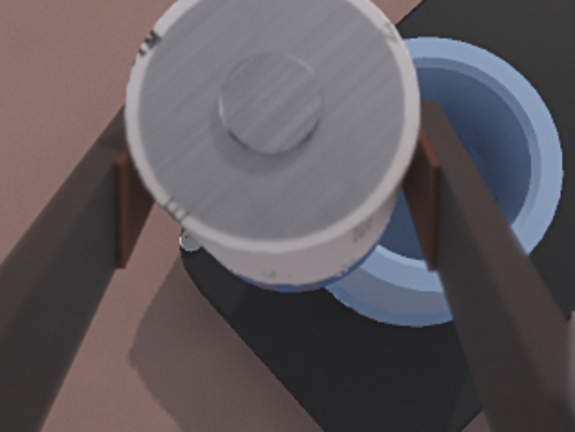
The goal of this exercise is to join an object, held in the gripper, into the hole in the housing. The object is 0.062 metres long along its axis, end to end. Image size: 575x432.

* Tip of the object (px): [292, 188]
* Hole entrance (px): [432, 159]
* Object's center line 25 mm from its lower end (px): [285, 161]
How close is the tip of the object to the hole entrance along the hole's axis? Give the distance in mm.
Hard to tell from nearly end-on: roughly 0 to 21 mm. A look from the side would help.
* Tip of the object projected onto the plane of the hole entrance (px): [292, 207]
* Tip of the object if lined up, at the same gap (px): [443, 137]
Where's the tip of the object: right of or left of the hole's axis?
Left
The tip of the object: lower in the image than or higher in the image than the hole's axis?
Lower
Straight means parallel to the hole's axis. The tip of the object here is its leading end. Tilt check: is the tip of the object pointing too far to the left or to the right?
right
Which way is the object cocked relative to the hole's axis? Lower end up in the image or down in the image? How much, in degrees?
3 deg up
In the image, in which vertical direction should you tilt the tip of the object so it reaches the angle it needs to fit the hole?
Down
